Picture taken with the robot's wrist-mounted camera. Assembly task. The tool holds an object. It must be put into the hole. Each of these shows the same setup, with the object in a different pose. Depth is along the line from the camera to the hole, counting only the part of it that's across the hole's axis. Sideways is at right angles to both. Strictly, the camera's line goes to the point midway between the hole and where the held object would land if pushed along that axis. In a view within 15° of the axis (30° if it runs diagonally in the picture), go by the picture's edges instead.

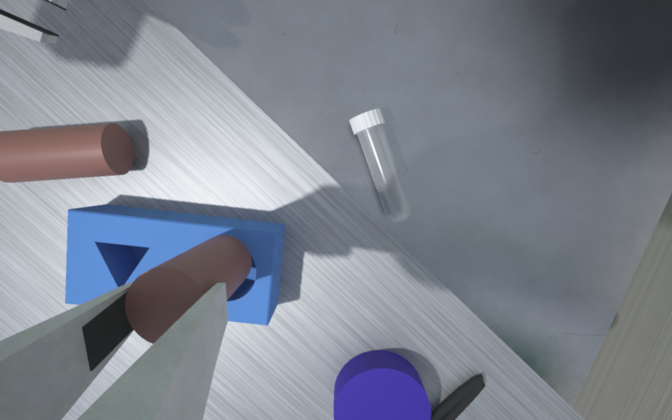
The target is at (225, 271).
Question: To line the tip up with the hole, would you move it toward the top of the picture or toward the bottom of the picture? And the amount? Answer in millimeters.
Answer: 6 mm down

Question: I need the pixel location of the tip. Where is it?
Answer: (224, 261)

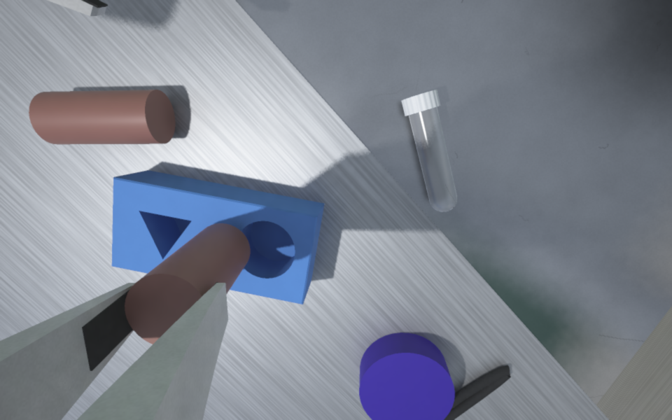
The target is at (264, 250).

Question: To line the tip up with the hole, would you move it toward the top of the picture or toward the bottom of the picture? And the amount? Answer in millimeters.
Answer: 1 mm down

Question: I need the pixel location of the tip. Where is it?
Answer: (222, 249)

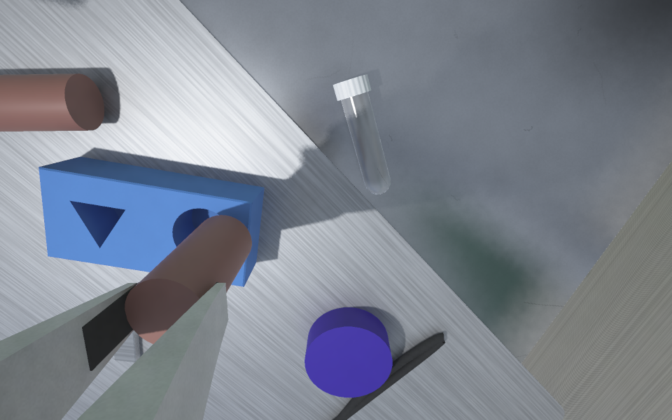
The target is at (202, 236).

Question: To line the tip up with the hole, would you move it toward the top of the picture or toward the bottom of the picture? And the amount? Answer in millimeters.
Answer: 1 mm down

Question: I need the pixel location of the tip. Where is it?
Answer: (224, 240)

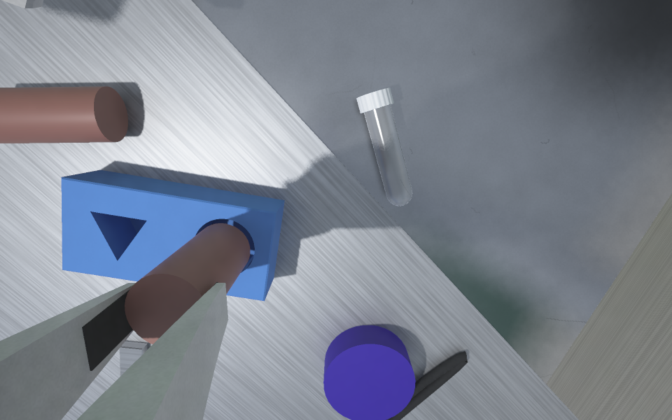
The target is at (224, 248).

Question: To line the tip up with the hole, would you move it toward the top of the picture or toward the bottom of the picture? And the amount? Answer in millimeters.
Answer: 0 mm

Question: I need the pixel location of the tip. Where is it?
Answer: (222, 249)

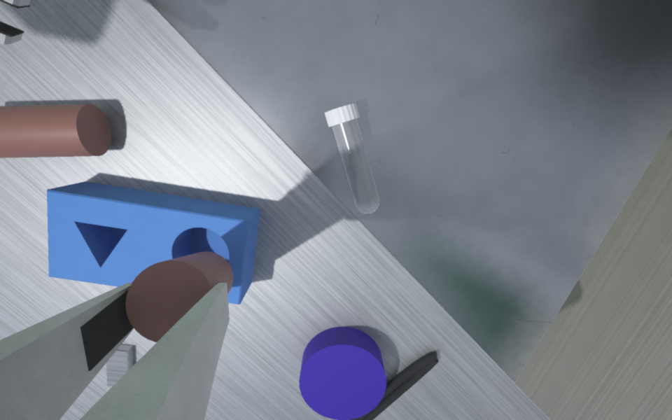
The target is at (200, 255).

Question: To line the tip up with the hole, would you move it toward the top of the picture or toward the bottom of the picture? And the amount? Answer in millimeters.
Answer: 8 mm up

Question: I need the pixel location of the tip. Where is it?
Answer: (205, 278)

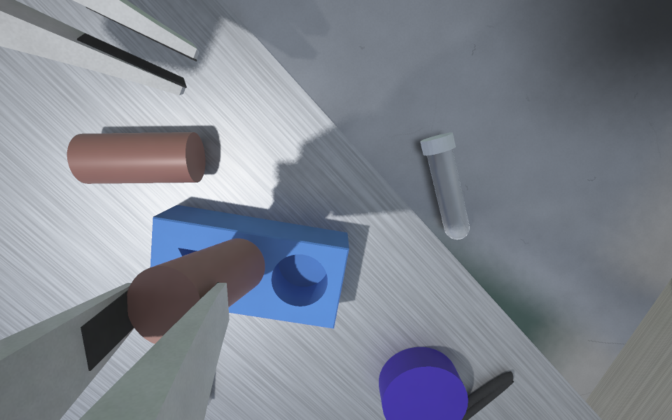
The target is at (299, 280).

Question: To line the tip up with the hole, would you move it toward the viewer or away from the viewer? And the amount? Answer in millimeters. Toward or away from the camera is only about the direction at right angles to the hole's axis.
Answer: 1 mm away

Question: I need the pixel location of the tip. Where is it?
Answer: (238, 265)

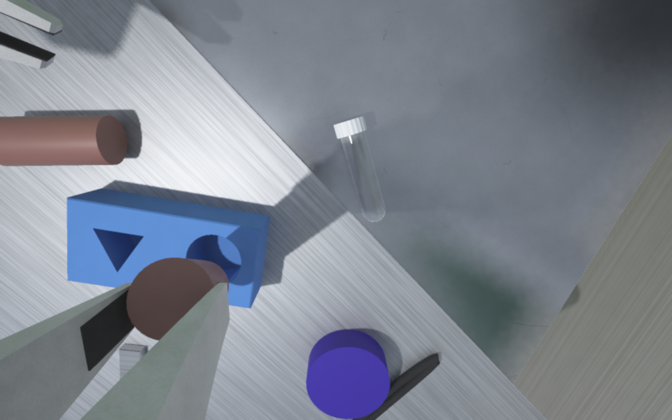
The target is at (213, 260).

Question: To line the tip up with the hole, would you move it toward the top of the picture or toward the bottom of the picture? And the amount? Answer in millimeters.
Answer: 6 mm up

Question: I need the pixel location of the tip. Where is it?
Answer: (200, 287)

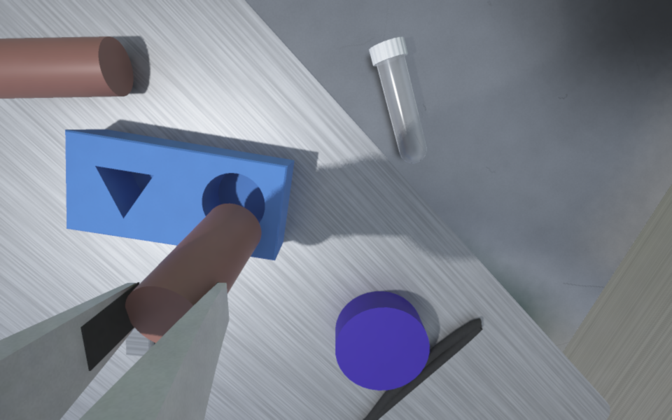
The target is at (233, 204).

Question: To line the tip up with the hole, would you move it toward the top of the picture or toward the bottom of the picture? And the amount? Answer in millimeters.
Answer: 12 mm up

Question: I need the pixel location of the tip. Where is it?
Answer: (234, 228)
